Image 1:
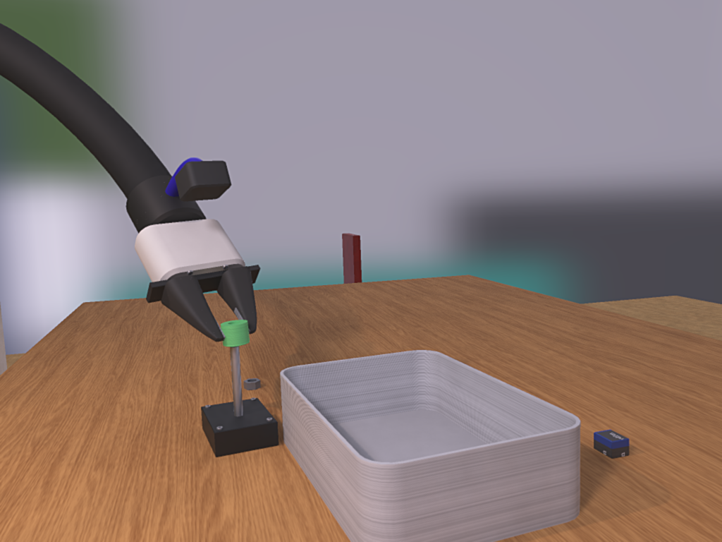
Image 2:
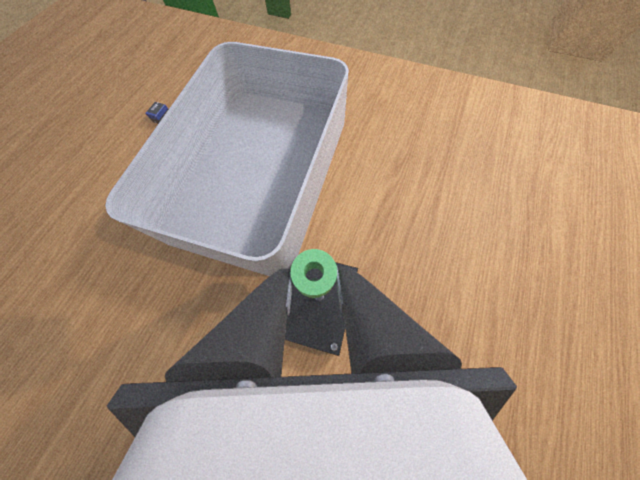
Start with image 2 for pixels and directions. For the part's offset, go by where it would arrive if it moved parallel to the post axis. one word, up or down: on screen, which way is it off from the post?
up
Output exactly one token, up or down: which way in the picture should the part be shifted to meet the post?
down
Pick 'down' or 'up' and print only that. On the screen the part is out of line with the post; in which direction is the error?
up
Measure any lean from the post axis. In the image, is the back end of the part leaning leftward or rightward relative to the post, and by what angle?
Rightward, 3°
